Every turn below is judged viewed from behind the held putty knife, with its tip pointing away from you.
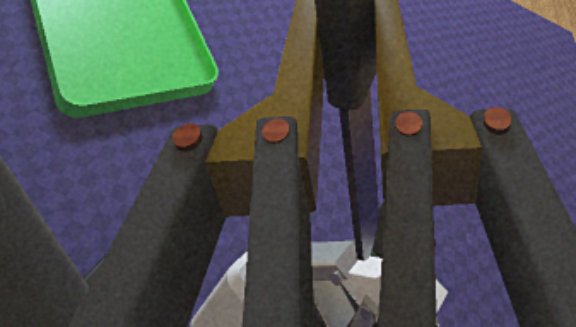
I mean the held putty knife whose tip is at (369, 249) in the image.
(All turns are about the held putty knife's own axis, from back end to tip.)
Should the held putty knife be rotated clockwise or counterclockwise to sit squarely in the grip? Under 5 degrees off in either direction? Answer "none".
counterclockwise

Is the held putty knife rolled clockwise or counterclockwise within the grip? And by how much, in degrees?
clockwise, 19 degrees
